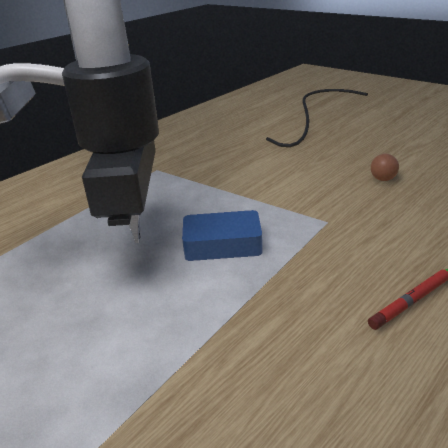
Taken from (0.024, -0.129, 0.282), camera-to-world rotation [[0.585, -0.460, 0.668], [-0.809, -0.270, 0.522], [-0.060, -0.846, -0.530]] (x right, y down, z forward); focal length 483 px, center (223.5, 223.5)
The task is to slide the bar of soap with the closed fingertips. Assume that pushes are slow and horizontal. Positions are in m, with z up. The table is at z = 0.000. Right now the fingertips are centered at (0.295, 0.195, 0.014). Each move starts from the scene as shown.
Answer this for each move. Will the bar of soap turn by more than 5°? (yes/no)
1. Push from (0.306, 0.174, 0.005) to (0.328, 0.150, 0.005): no
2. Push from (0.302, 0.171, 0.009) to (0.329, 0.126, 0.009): yes
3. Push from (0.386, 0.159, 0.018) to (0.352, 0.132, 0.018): no
